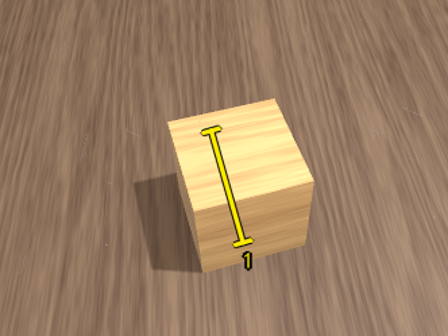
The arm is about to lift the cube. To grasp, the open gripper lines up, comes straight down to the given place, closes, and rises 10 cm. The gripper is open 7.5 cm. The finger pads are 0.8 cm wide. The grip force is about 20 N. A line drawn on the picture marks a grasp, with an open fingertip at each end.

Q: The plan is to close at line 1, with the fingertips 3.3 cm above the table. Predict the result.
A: It's held firmly, and lifts cleanly.
